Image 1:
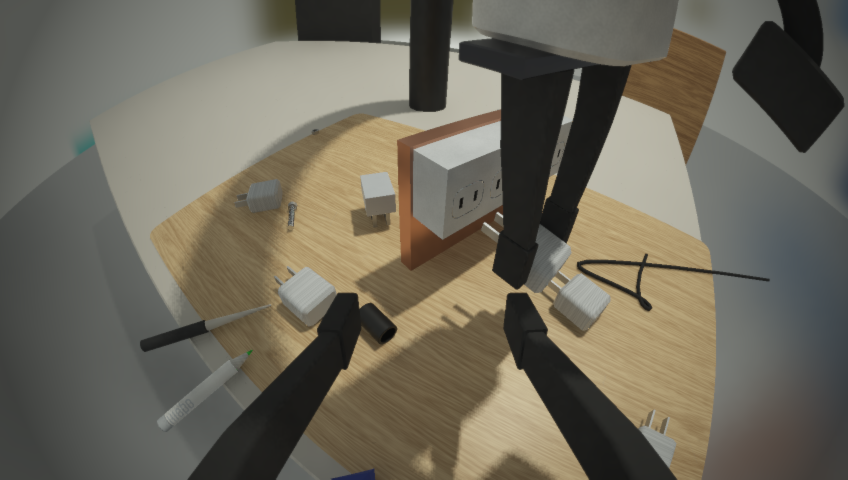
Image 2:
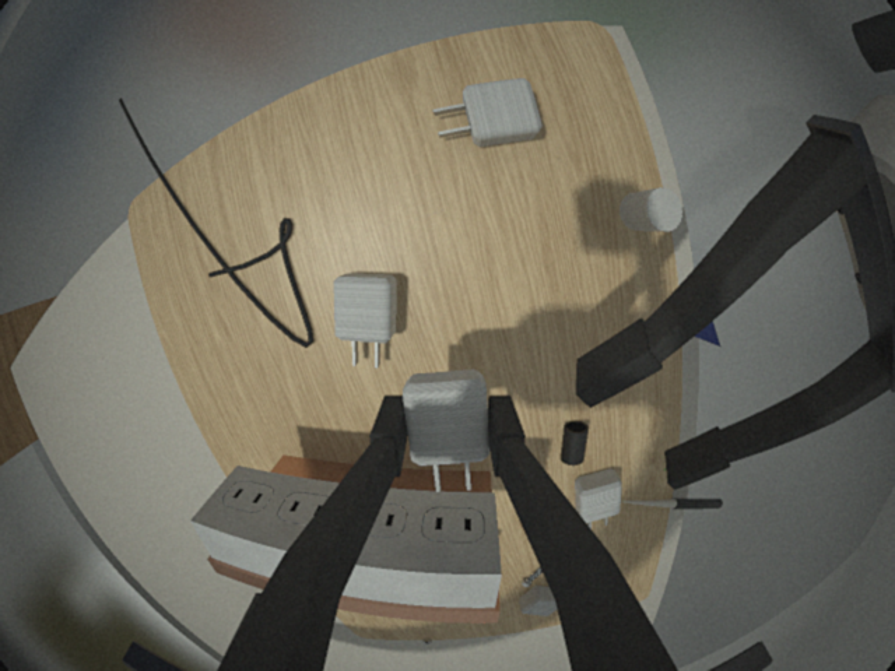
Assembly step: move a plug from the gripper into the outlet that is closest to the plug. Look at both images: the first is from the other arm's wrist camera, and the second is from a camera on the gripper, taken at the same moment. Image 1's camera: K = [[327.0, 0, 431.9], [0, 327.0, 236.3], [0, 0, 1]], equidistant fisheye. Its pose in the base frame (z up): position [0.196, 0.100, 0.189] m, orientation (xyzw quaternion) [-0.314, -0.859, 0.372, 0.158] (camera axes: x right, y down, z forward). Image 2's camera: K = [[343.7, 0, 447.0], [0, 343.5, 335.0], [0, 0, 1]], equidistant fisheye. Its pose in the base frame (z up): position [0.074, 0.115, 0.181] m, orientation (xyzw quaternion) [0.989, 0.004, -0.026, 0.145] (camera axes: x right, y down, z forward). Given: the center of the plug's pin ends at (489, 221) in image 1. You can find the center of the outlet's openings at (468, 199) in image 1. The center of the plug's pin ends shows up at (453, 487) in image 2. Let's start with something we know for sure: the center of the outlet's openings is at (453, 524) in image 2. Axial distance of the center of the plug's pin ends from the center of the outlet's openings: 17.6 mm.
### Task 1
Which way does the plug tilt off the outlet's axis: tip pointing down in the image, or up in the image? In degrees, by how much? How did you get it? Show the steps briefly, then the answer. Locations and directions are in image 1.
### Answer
Tip at (489, 221)
30 mm back along its center line: (529, 251)
If it were straight, that would be at (529, 248)
The difference has a component of 2.3 px down in the image
At about 1.79 px/mm, that's 2.3 / 1.79 = 1.3 mm
Its tail end leans asin(1.3 / 30) = 2° that way, so its tip points up in the image
So: 2 deg up
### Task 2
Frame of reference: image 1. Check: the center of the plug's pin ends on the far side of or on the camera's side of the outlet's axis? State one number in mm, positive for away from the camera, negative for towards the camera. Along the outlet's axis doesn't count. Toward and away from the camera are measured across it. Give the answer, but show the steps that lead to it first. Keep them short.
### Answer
Image 1: tip at (489, 221), outlet at (468, 199)
Image 2: tip at (453, 487), outlet at (453, 524)
Let g be the gap along the axis, d the offset away from image 1's camera, and s the offset downward in image 1
s ≈ 3.9 mm
In image 1 it looks 17.2 mm out along the axis: 0.85 g + 0.52 d - 0.01 s = 17.2
In image 2 it looks -0.2 mm across the axis (right is positive): -0.71 d + 0.71 s = -0.2
Solving: g = 17.7 mm, d = 4.2 mm
So: 4.2
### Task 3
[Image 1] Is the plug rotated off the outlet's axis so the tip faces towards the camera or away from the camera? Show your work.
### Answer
If it were straight, the plug would be seen about 64° from end-on
It's seen about 73° from end-on
Its tail end leans 73 - 64 = 9° away from the camera, so its tip points towards the camera
So: Towards
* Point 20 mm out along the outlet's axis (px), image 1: (493, 215)
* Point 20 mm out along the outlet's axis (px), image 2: (453, 492)
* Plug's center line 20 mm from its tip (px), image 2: (449, 446)
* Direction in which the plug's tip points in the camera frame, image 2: [0.08, 0.99, 0.14]
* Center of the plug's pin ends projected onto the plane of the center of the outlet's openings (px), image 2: (453, 515)
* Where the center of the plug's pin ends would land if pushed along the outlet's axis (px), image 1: (467, 206)
